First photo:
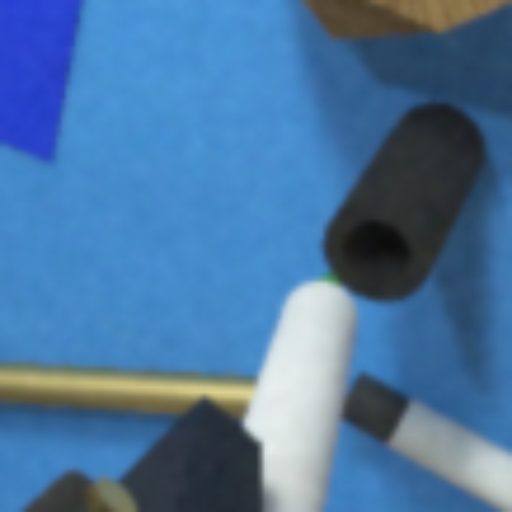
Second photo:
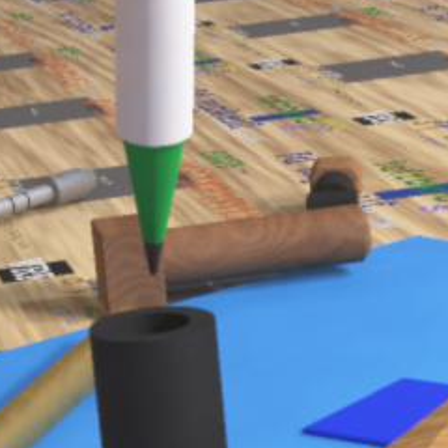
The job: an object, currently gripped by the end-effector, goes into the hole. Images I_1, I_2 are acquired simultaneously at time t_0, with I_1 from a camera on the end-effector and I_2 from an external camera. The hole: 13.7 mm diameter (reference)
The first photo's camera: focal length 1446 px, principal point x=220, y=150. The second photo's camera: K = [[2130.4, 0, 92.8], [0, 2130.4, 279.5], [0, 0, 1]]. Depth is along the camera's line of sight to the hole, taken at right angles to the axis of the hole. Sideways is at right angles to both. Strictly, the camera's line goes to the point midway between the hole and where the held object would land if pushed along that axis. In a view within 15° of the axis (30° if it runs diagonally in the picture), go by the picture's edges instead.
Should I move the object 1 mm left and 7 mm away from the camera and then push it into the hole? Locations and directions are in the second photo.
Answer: No. That move goes the wrong way. Tilt the object's tail end 5° left and 16° away from the camera, pivoting on its leading end. Move the object 1 mm left and 7 mm towards the camera. Then slide it straight in.
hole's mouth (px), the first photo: x=377, y=252
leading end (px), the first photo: x=332, y=273
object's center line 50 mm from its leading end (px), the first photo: x=310, y=358
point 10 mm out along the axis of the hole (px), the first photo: x=363, y=274
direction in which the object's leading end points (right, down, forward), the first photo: [0.15, -0.19, 0.97]
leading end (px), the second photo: x=153, y=273
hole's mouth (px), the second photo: x=152, y=323
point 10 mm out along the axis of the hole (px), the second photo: x=146, y=268
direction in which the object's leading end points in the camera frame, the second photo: [0.01, 0.87, 0.50]
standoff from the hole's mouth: 7 mm
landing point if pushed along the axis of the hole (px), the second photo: x=157, y=311
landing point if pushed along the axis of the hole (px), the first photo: x=342, y=257
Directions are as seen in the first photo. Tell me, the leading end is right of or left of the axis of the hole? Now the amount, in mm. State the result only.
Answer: left, 5 mm
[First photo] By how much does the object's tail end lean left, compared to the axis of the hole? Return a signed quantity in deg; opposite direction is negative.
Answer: -5
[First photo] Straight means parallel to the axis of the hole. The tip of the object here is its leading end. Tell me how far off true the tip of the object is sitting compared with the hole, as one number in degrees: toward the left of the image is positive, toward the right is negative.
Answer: 5°
